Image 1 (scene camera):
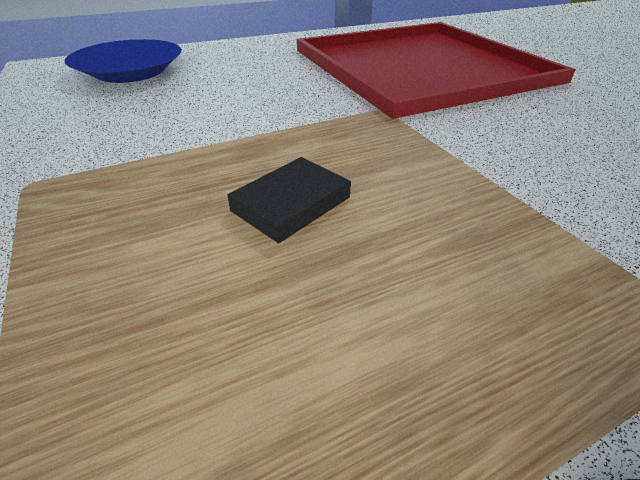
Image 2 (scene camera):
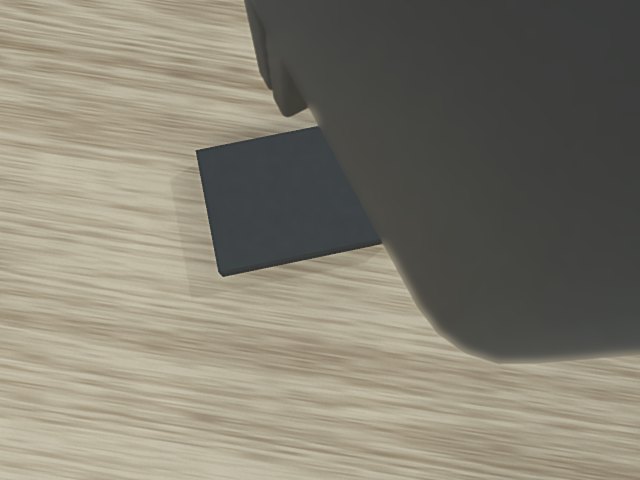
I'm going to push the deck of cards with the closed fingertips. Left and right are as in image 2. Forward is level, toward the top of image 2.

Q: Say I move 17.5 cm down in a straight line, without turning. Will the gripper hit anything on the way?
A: No.
